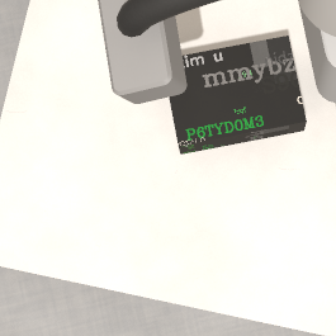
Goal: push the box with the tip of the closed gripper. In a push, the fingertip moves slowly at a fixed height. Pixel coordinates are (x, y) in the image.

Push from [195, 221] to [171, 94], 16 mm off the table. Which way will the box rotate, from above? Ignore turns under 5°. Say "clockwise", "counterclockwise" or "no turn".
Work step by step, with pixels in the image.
In the image, it goes mostly up.
The center of mass is at [234, 95].
The push's line passes left of the center of mass.
Pushing up, left of the center of mass, turns it clockwise.
Answer: clockwise
